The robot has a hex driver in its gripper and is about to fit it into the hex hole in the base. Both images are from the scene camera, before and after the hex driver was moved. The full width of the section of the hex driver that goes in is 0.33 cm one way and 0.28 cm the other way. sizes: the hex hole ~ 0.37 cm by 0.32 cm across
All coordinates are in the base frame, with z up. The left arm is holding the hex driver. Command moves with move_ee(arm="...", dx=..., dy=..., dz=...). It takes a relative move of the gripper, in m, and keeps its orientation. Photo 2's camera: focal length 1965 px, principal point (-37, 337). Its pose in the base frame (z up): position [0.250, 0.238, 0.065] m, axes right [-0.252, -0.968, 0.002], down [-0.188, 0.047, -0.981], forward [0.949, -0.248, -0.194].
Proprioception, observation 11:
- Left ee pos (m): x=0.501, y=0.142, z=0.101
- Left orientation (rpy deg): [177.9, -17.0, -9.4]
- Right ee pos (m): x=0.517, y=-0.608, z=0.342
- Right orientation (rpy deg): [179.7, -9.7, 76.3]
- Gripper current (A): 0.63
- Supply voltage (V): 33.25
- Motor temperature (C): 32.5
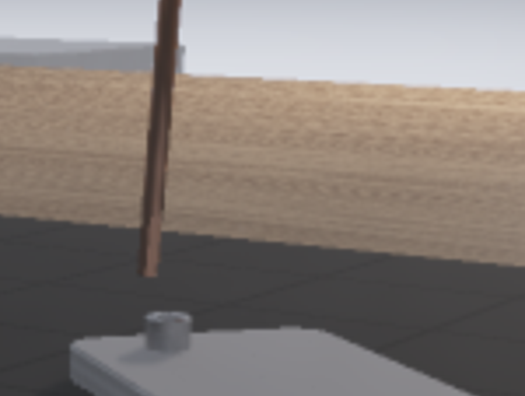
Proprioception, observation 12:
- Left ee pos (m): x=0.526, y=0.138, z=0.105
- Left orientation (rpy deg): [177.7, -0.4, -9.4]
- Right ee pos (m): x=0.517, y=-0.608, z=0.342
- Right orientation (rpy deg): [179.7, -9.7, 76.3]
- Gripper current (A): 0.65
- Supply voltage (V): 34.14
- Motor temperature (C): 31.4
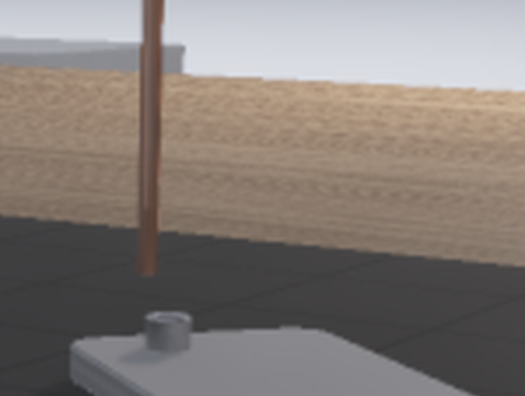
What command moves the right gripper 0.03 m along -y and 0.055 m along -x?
move_ee(arm="right", dx=-0.055, dy=-0.030, dz=0.000)
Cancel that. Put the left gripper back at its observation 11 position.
move_ee(arm="left", dx=-0.025, dy=0.004, dz=-0.004)
